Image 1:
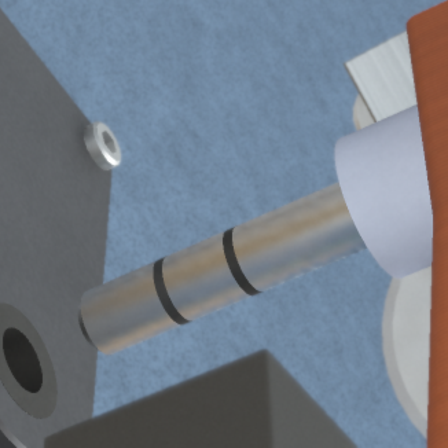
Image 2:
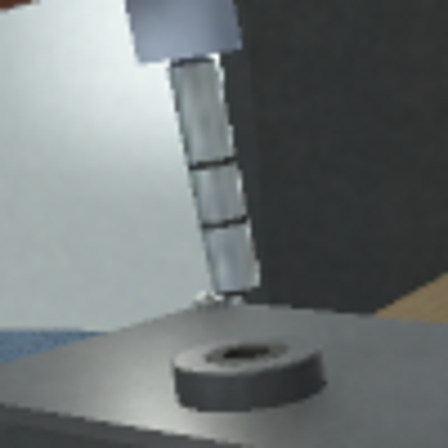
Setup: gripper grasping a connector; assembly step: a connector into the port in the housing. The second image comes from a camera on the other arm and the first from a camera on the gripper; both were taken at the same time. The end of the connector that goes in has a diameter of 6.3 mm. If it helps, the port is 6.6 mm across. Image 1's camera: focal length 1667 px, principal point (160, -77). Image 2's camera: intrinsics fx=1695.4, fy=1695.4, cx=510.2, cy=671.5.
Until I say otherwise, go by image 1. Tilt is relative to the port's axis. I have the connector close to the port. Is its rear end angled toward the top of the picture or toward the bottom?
Bottom
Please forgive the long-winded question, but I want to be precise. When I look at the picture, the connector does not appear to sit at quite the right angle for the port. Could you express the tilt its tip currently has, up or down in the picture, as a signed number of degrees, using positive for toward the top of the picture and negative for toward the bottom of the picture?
+3°
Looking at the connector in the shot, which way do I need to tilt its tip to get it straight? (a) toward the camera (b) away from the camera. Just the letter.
a
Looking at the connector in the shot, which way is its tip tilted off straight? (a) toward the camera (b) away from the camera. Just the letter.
b
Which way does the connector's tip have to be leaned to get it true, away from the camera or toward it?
Toward
